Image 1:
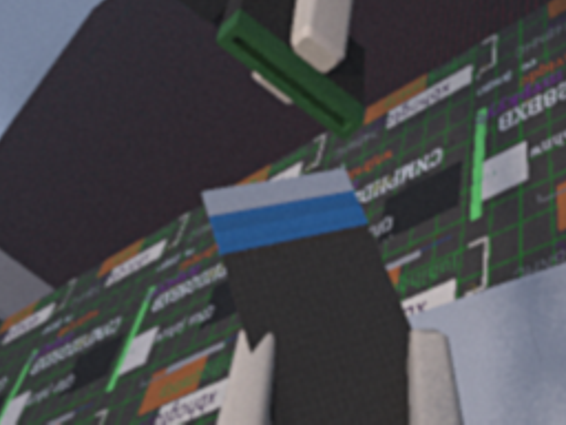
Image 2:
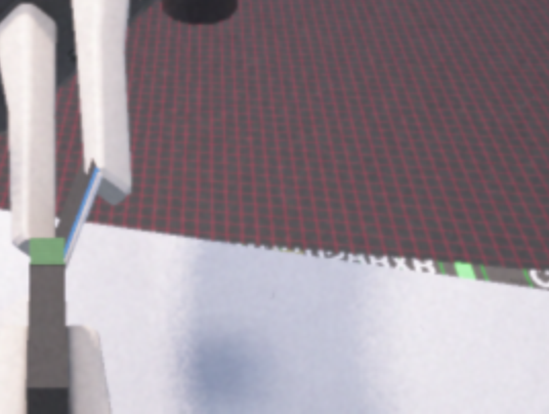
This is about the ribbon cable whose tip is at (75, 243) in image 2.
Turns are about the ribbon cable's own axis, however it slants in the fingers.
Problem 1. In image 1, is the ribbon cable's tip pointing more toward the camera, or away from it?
Away
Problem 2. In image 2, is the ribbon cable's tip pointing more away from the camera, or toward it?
Toward
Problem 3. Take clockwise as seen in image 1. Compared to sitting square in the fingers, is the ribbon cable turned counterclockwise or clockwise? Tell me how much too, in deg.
Clockwise, 25°
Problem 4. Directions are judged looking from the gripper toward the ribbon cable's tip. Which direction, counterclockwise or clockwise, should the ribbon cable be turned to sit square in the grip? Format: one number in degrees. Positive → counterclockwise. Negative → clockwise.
25
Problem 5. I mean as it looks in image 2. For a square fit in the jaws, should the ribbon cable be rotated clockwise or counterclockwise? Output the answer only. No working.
Clockwise
